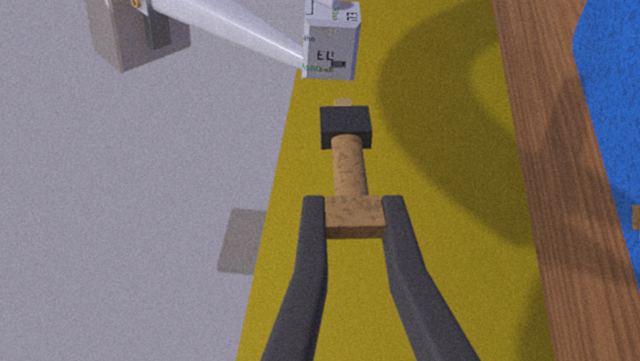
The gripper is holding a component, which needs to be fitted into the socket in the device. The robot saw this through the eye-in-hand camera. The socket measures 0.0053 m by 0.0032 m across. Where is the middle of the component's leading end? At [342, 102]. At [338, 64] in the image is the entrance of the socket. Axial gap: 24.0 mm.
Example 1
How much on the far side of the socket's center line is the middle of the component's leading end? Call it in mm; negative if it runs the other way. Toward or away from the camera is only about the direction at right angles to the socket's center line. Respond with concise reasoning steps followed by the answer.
Tip at [342, 102], socket at [338, 64]
Gap along the axis ≈ 24.0 mm
Pushed straight in, it lands at [340, 61]
Its miss has a component of 3.4 px to the near side
Scale that way ≈ 2.44 px/mm
Offset = 3.4 / 2.44 = 1.4 mm
Answer: -1.4
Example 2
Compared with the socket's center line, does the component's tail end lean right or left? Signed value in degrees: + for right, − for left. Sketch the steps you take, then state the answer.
Tip at [342, 102]
50 mm back along its center line: [354, 217]
If it were straight, that would be at [349, 222]
The difference has a component of 5.5 px right
At about 4.1 px/mm, that's 5.5 / 4.1 = 1.3 mm
Its tail end leans asin(1.3 / 50) = 1° that way, so its tip points left
Answer: 1
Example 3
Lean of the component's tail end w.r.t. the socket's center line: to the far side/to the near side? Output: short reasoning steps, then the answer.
If it were straight, the component would be seen about 36° from end-on
It's seen about 34° from end-on
Its tail end leans 36 - 34 = 2° to the near side, so its tip points to the far side
Answer: Near side
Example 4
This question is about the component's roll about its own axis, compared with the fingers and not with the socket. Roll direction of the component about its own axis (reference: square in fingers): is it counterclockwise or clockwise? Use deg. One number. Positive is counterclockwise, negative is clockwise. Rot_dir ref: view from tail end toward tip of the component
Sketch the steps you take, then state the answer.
Across its tip, its midline runs from [334, 102] to [350, 101]
Square in the fingers, that would run from [334, 102] to [350, 102]
So it's rolled about 1° counterclockwise
Answer: 1
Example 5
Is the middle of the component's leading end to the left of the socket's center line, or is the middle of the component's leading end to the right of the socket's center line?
Right
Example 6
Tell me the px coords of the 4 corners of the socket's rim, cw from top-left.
[331, 60], [346, 61], [345, 68], [330, 68]
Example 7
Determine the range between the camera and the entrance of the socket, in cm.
20.2 cm
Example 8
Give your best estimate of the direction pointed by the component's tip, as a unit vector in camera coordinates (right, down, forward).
[-0.02, -0.58, 0.81]
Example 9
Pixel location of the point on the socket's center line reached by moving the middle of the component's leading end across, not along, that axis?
[340, 105]
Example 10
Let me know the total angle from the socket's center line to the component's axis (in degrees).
2°
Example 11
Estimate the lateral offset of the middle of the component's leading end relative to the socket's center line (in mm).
1.6 mm
